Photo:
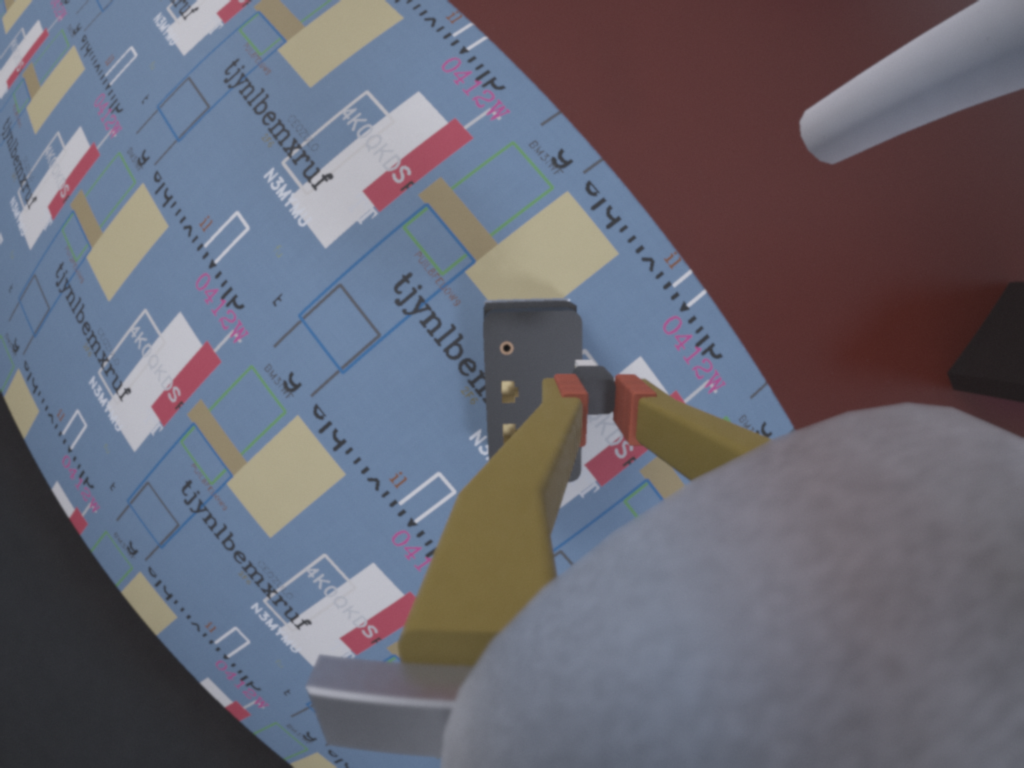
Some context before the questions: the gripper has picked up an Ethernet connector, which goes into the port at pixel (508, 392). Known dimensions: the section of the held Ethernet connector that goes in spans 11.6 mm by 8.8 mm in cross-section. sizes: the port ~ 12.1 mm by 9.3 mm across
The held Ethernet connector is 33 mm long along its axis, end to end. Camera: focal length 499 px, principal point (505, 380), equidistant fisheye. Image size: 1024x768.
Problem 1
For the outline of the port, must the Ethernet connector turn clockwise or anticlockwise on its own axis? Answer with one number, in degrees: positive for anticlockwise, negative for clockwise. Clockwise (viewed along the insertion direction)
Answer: 2

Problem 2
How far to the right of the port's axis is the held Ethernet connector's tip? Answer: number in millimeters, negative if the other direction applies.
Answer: 29

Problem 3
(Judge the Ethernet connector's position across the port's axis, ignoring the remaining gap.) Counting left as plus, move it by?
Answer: 29 mm

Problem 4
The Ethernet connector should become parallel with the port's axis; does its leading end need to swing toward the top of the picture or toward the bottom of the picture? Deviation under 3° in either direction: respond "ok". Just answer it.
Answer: ok

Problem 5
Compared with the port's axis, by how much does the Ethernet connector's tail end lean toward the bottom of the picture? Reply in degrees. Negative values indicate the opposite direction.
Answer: 0

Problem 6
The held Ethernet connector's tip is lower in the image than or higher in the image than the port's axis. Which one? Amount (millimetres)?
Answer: higher, 28 mm
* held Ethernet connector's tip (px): (583, 374)
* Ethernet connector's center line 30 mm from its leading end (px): (596, 394)
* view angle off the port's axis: 15°
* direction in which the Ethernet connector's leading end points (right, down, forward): [0.00, -0.23, 0.97]
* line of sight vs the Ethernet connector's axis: 16°

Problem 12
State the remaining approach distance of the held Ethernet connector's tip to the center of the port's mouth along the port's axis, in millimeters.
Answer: Unclear when looking along the axis: probably 57 to 86 mm. A look from the side would settle it.
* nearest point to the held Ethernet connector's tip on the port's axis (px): (509, 442)
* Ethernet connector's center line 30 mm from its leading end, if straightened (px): (596, 394)
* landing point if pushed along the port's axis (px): (561, 342)
